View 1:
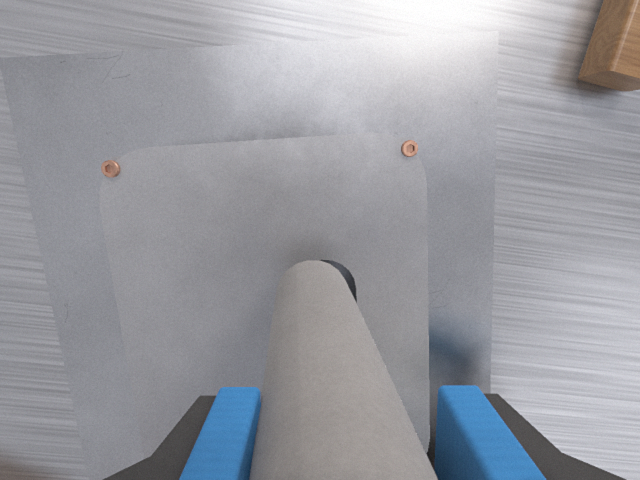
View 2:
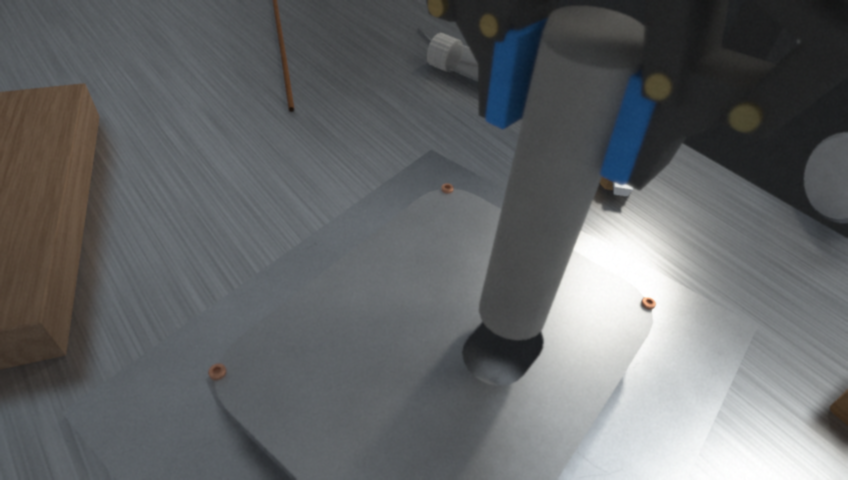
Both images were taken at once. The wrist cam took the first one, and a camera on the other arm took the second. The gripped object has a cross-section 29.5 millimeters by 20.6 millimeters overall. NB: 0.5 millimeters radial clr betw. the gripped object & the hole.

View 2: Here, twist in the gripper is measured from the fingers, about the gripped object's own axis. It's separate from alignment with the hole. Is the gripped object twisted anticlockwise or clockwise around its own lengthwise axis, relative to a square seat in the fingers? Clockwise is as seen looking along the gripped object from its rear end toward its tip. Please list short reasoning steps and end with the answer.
Across its tip, its midline runs from (482, 291) to (547, 310)
Square in the fingers, that would run from (488, 282) to (542, 320)
So it's rolled about 25° anticlockwise
Final answer: Anticlockwise
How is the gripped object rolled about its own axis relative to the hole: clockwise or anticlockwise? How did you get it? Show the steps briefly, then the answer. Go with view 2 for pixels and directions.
Across its tip, its midline runs from (482, 291) to (547, 310)
Matched to the hole, that would run from (487, 283) to (543, 319)
So it's rolled about 22° anticlockwise
Final answer: Anticlockwise
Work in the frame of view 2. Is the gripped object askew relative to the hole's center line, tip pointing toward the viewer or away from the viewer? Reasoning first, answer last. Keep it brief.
Tip at (514, 301)
50 mm back along its center line: (554, 172)
If it were straight, that would be at (550, 176)
The difference has a component of 4.6 px away from the viewer
At about 2.52 px/mm, that's 4.6 / 2.52 = 1.8 mm
Its rear end leans asin(1.8 / 50) = 2° that way, so its tip points toward the viewer
Final answer: Toward
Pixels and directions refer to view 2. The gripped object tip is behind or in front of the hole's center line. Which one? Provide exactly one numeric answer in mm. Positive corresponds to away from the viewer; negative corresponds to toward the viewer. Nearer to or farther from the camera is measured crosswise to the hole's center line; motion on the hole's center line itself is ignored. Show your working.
View 2: tip at (514, 301), hole at (503, 345)
View 1: tip at (319, 308), hole at (324, 304)
Let g be the gap along the axis, d the offset away from view 2's camera, and s the offset to the right in view 2
s ≈ -0.5 mm
In view 2 it looks 14.1 mm out along the axis: 0.56 g + 0.83 d = 14.1
In view 1 it looks 0.9 mm out along the axis: 0.36 g - 0.91 d - 0.2 s = 0.9
Solving: g = 16.7 mm, d = 5.7 mm
Final answer: 5.7
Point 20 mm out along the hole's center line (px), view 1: (329, 330)
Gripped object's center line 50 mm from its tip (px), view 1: (337, 407)
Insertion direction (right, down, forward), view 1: [-0.07, -0.21, 0.98]
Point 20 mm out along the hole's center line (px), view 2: (514, 308)
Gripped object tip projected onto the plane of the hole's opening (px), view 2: (506, 331)
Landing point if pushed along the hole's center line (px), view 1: (315, 290)
